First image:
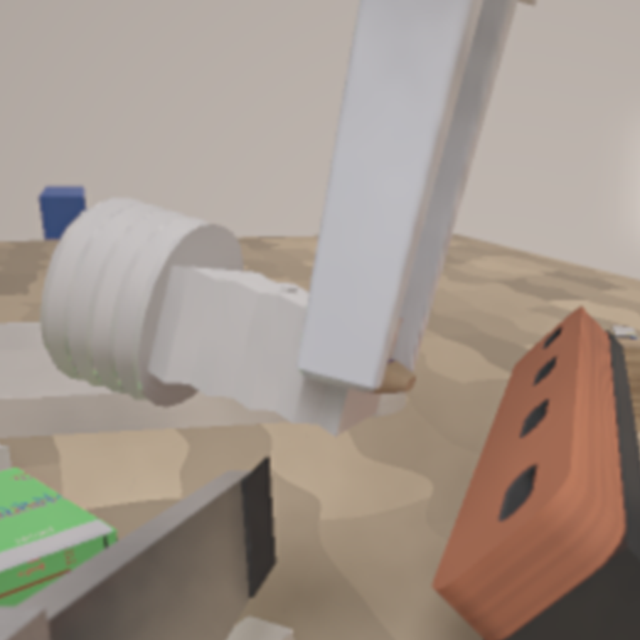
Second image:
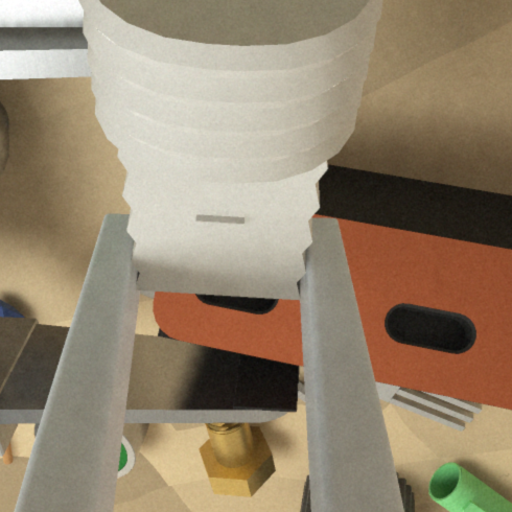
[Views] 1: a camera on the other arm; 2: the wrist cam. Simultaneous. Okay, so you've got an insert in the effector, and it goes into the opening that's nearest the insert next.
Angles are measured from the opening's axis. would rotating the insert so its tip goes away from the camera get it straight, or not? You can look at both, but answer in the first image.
yes
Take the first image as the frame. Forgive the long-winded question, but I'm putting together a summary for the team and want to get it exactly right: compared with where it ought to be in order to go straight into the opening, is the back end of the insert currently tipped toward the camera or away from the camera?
Away
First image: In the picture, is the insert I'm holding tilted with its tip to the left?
No
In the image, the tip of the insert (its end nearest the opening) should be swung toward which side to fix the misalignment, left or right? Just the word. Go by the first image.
left
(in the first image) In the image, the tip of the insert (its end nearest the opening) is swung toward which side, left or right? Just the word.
right
